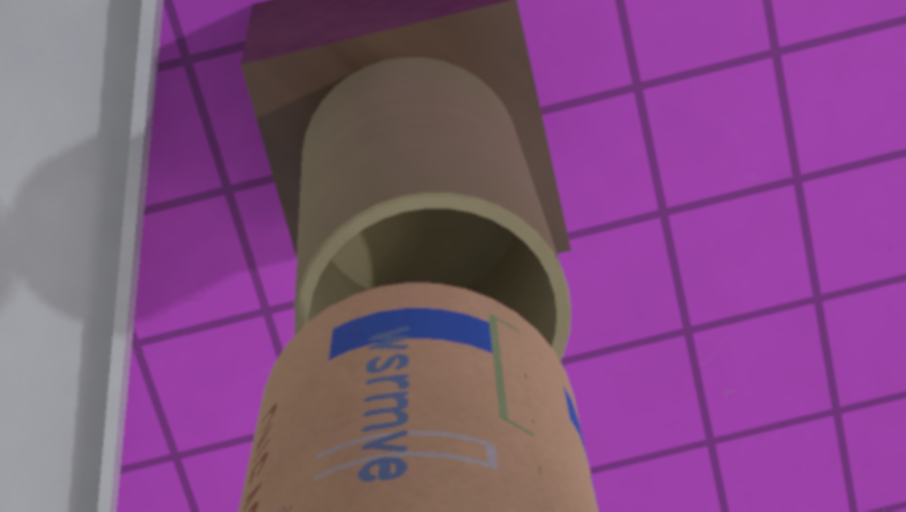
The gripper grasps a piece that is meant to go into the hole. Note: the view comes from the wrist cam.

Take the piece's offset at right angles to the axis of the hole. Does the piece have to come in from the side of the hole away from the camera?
No
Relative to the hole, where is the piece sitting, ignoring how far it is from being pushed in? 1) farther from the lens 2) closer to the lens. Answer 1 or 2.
2
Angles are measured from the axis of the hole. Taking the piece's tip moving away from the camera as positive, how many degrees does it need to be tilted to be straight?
-2.7°
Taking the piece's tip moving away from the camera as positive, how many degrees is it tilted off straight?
2.7°
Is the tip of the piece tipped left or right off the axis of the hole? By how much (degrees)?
2.8° right
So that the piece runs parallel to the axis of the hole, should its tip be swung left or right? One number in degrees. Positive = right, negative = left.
-2.8
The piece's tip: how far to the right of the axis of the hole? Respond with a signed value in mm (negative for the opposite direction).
-3.3
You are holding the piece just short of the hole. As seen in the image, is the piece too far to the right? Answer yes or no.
No
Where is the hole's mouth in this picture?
[433, 322]
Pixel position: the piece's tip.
[418, 427]
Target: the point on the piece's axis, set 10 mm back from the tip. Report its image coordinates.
[418, 478]
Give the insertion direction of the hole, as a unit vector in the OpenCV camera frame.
[-0.05, -0.34, 0.94]
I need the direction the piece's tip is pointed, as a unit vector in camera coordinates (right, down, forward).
[0.00, -0.30, 0.95]
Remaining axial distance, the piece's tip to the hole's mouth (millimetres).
45.0 mm
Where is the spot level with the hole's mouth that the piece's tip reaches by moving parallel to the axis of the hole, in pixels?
[399, 247]
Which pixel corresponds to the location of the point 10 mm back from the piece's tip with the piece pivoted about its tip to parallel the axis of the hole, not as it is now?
[423, 481]
